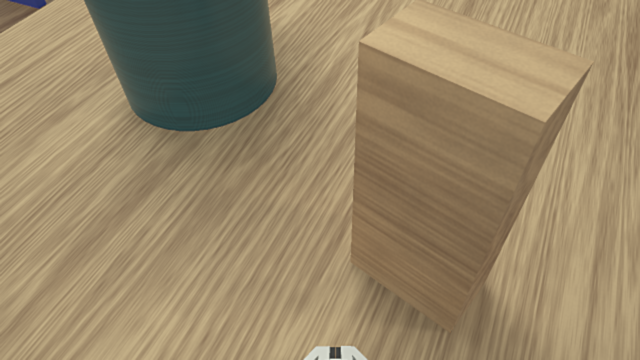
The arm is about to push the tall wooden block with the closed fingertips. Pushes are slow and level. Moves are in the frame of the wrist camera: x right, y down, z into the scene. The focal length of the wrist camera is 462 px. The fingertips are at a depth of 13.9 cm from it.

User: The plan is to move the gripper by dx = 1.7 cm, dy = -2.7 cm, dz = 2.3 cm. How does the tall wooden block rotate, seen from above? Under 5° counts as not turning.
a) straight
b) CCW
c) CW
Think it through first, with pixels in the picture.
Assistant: The push goes from [335, 355] to [381, 253].
In the picture, it goes mostly up.
The center of mass is at [436, 191]. Projected to the push's height, it's at [419, 257].
The push's line passes left of the center of mass.
Pushing up, left of the center of mass, turns it clockwise.
Answer: c
